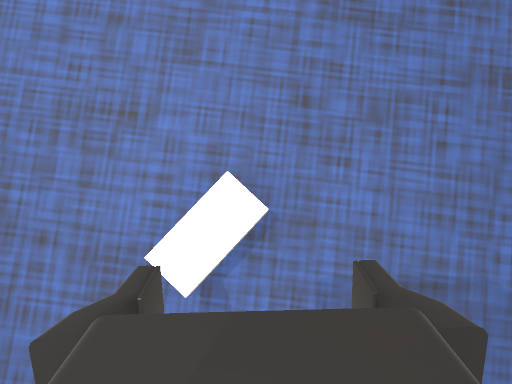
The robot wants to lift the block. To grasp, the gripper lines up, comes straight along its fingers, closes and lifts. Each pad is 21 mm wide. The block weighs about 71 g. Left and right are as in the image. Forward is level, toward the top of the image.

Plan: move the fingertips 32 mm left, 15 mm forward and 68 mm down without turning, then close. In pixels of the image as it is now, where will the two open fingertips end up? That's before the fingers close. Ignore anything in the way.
(138, 246) and (270, 243)

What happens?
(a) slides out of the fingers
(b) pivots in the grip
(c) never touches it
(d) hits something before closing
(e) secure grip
e

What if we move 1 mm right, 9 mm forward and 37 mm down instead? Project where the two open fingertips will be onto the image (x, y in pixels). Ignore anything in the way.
(182, 260) and (334, 256)

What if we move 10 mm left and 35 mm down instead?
(159, 278) and (314, 274)

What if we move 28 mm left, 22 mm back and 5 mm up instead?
(88, 345) and (287, 340)

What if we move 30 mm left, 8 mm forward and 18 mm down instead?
(109, 266) and (279, 262)

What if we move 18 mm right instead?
(205, 288) and (394, 283)

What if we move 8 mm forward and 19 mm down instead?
(172, 264) and (341, 260)

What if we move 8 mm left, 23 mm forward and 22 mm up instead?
(128, 232) and (344, 227)
